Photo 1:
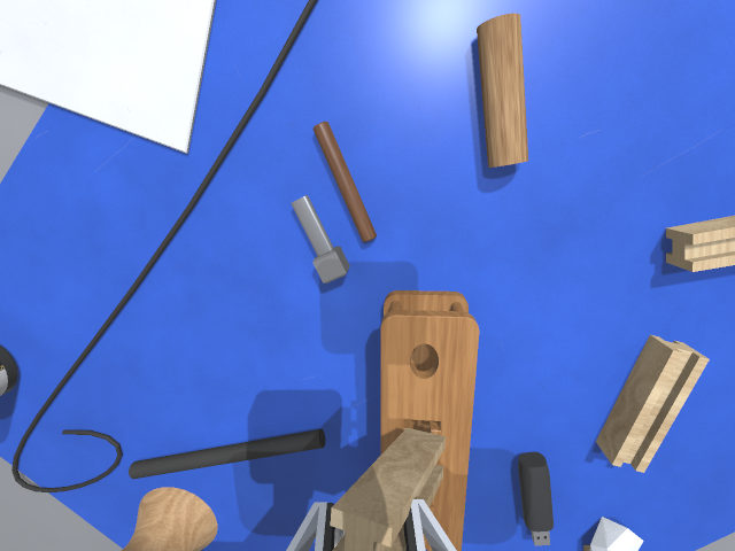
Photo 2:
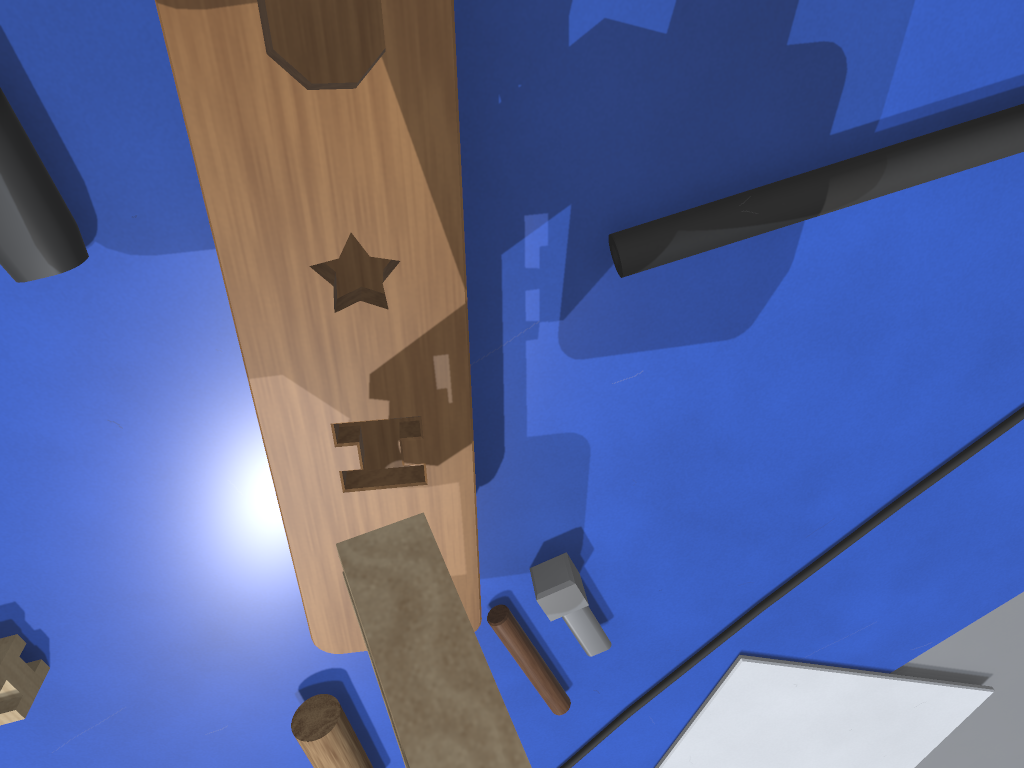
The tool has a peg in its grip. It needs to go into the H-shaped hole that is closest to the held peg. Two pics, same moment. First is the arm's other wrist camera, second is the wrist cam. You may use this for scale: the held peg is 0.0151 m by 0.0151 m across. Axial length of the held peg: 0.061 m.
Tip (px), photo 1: (424, 452)
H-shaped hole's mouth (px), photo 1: (421, 436)
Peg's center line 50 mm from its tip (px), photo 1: (376, 524)
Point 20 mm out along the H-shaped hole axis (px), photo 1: (424, 473)
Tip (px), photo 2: (382, 547)
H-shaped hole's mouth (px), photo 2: (381, 455)
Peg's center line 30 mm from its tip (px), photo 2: (446, 719)
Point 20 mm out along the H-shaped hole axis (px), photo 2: (378, 529)
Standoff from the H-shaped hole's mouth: 16.9 mm
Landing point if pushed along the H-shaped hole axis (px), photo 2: (384, 484)
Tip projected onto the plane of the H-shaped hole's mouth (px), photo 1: (422, 422)
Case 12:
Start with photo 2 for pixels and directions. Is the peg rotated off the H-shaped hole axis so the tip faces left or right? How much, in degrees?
Left, 19.9°
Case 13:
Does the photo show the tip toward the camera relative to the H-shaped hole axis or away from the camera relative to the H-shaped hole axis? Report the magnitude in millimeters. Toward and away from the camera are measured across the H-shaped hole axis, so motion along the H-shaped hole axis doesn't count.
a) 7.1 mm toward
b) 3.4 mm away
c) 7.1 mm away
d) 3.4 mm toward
c
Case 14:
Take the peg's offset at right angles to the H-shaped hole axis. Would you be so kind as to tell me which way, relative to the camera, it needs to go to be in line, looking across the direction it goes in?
Toward the camera
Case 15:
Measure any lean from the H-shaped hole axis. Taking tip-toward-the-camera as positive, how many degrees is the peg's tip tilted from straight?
18.8 degrees
